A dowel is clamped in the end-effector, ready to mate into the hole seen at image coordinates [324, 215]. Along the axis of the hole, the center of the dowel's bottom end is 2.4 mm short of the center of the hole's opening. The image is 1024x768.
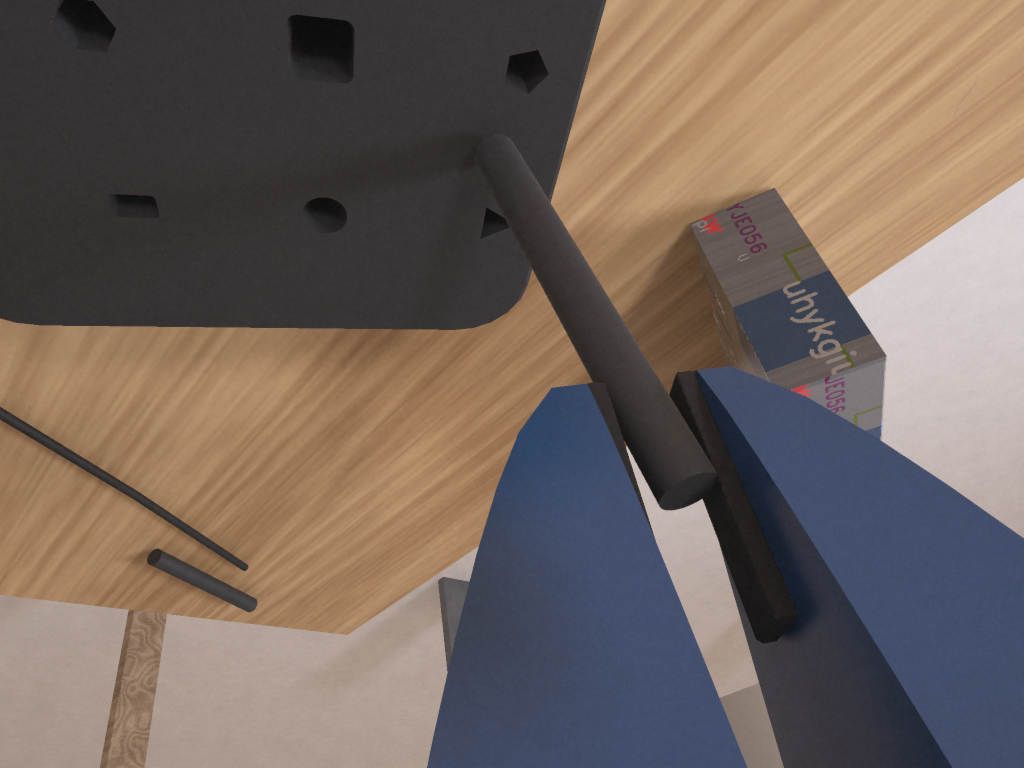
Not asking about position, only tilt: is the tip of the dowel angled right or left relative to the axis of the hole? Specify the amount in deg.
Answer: 9 degrees left
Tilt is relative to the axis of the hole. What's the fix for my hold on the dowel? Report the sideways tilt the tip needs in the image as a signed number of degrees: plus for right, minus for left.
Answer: 9°
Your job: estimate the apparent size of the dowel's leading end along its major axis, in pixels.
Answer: 43
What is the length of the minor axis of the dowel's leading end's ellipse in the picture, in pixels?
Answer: 35
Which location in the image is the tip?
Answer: (494, 154)
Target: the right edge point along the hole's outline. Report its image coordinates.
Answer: (347, 213)
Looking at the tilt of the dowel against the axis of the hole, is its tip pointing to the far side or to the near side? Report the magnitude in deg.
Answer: 1 degree to the far side
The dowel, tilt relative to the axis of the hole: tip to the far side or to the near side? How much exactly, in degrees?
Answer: 1 degree to the far side
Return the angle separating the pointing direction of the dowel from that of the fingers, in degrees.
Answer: 9
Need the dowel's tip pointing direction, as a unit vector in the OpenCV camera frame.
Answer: [-0.32, -0.74, 0.60]
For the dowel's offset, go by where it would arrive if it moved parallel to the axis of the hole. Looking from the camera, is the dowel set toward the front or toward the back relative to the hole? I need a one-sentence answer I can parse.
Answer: It is set toward the front.
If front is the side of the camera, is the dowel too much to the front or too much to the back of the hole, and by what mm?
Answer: Too much to the front, 10 mm.
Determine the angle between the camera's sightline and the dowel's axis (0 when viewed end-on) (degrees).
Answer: 36
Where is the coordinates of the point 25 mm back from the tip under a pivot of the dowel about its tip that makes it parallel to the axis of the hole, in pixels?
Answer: (524, 267)
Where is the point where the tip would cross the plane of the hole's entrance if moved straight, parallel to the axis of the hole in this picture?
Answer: (492, 145)
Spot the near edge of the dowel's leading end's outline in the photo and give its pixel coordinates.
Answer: (494, 134)
